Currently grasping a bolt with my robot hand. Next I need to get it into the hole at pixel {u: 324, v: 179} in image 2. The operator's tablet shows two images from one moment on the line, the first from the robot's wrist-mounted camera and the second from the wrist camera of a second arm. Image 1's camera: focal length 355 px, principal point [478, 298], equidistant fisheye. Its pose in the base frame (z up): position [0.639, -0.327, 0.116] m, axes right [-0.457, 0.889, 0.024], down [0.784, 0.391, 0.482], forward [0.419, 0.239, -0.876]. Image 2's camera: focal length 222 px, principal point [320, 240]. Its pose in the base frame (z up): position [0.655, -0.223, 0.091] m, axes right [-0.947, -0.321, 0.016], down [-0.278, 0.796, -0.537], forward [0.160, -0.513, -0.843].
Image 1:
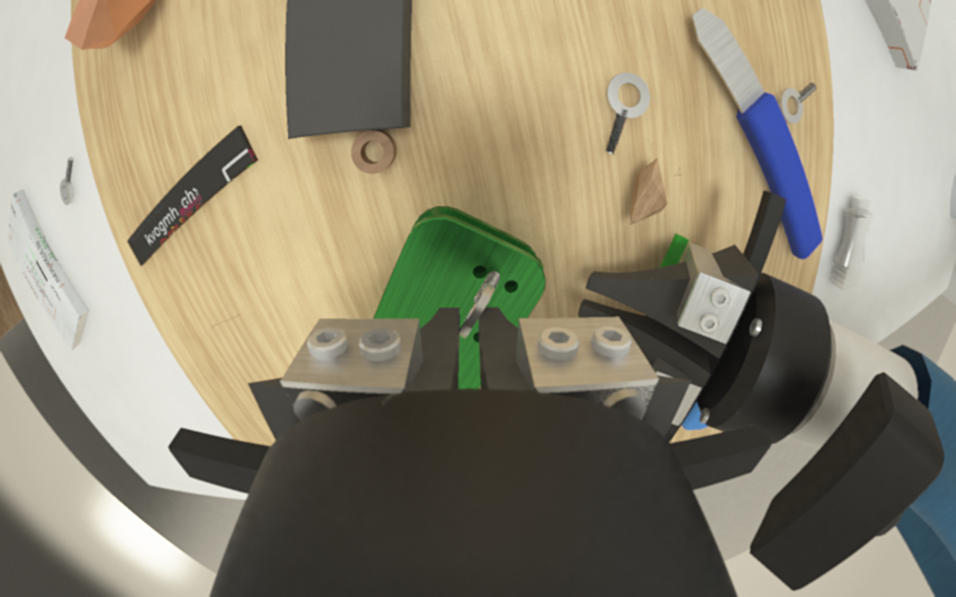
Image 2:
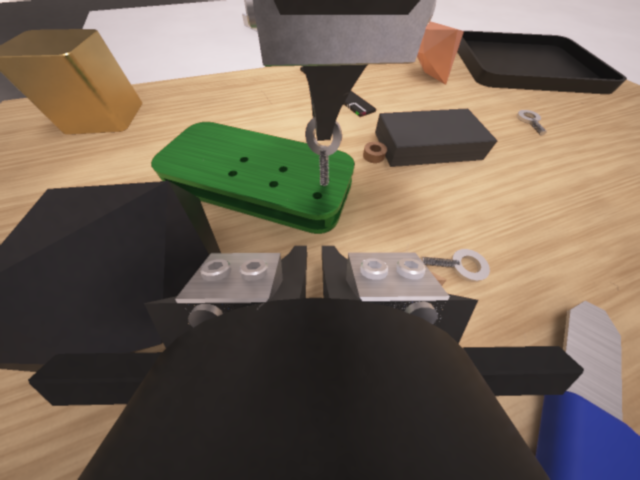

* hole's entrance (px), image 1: [479, 272]
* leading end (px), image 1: [494, 276]
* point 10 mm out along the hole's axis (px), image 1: [480, 286]
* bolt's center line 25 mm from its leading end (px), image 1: [472, 317]
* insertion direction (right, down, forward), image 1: [-0.02, -0.48, 0.88]
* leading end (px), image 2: [324, 183]
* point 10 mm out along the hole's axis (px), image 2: [325, 162]
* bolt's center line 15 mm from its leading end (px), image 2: [323, 151]
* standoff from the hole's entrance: 1 mm
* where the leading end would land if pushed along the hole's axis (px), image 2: [324, 186]
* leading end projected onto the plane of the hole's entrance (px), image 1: [493, 274]

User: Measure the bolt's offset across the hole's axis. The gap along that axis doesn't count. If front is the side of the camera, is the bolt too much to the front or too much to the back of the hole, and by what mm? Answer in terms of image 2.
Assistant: Too much to the front, 4 mm.

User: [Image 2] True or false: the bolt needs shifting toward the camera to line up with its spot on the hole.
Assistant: False

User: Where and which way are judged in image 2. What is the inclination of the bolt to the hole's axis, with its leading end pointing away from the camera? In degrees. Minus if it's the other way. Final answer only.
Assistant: -16
